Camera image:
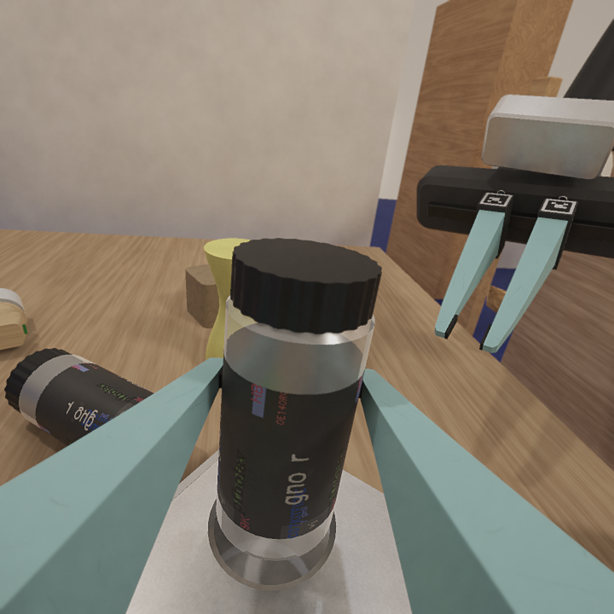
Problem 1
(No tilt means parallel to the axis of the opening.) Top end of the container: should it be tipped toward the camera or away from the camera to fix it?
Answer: toward
